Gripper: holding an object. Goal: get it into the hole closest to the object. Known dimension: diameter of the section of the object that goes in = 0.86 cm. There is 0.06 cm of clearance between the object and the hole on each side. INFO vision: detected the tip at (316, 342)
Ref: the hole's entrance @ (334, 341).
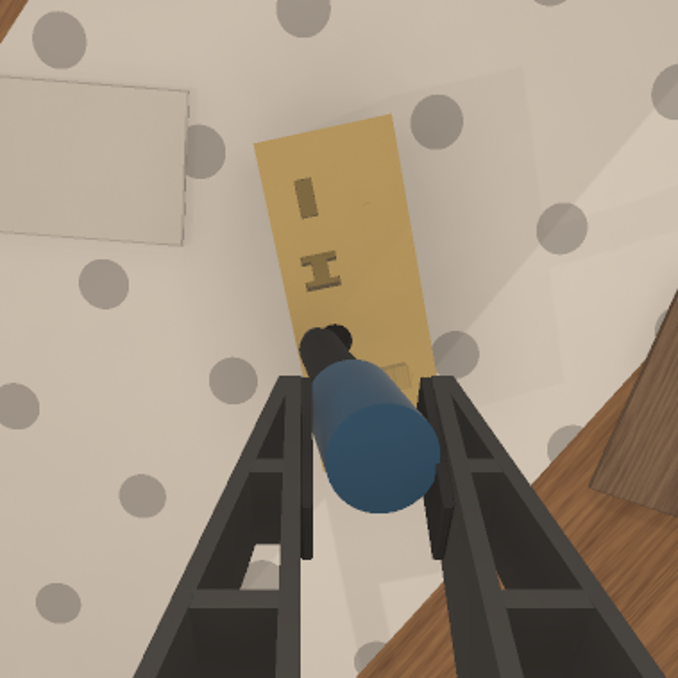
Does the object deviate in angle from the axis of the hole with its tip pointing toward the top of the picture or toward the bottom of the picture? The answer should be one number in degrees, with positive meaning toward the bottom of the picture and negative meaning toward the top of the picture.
-0.1
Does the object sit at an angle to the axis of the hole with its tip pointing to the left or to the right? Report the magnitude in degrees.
left, 5.5 deg
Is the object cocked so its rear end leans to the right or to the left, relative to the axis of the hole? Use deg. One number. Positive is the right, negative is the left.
5.5
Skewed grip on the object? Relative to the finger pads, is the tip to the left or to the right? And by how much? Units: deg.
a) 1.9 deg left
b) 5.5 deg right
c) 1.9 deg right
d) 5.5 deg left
d
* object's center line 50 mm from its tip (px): (341, 386)
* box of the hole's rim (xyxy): [317, 324, 352, 358]
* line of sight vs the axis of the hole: 11.2 deg
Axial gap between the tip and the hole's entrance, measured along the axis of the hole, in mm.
Can't tell exactly from nearly end-on: roughly 0 to 10 mm. A side view would settle it.
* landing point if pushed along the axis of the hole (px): (316, 341)
